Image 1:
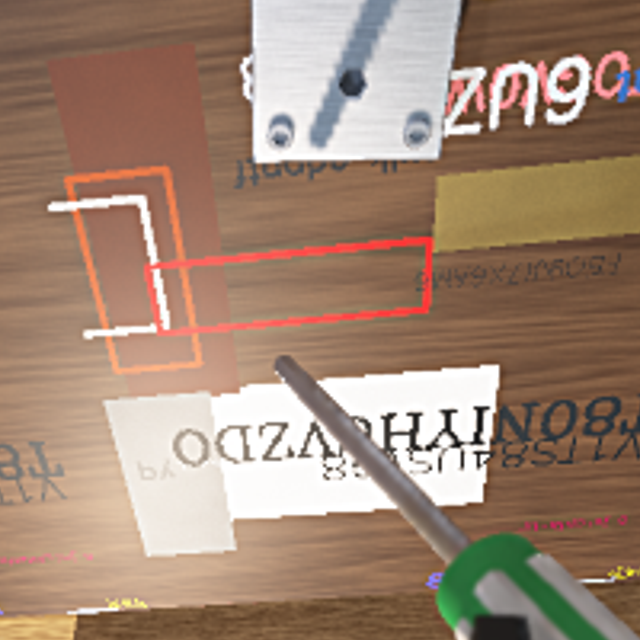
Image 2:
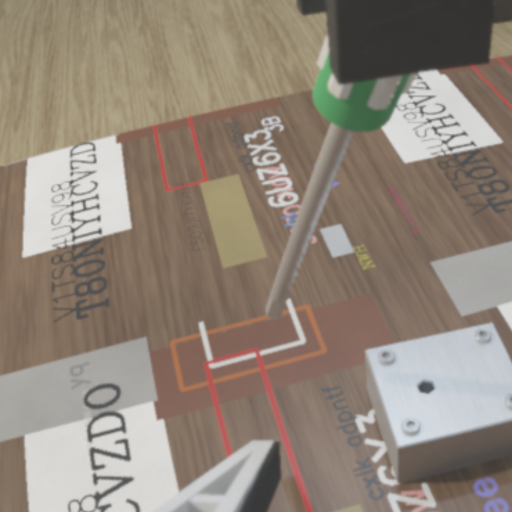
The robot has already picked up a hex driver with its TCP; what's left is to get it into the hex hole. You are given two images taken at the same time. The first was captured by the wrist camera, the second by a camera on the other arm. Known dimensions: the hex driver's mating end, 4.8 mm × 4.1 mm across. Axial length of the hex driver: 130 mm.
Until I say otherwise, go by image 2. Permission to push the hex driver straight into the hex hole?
No. Swing the hex driver's back end 16.5° to the left and 16.4° further from the camera, pivoting on its tip. Shift the hex driver 41.8 mm to the right and 5.9 mm nearer to the camera. Then push it straight in.
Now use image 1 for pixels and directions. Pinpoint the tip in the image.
(283, 364)
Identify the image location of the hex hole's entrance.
(352, 85)
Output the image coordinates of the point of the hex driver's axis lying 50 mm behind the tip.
(383, 471)
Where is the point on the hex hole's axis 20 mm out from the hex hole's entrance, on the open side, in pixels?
(359, 132)
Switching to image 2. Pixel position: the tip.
(273, 312)
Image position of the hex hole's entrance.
(426, 386)
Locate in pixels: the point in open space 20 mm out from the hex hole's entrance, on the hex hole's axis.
(427, 342)
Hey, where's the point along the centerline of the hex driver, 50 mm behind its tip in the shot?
(311, 207)
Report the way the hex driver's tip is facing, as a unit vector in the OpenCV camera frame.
[-0.31, 0.48, 0.82]
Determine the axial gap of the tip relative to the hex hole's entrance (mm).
30.5 mm
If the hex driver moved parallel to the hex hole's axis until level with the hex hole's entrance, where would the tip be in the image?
(286, 381)
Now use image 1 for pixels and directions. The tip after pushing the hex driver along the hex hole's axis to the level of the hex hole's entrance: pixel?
(281, 283)
